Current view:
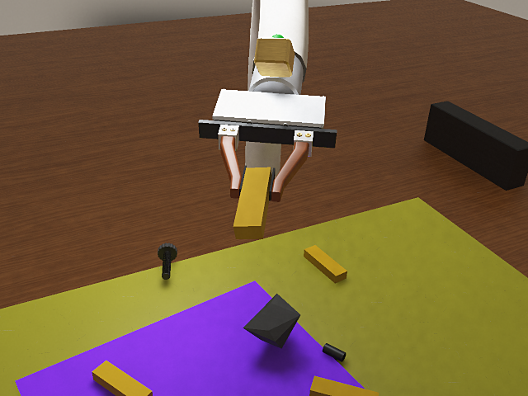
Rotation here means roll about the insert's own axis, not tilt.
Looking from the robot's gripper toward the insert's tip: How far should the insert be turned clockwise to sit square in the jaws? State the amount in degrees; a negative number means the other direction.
-8
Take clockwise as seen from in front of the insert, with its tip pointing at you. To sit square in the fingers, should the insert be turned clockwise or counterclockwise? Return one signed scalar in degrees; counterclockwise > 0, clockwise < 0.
-8
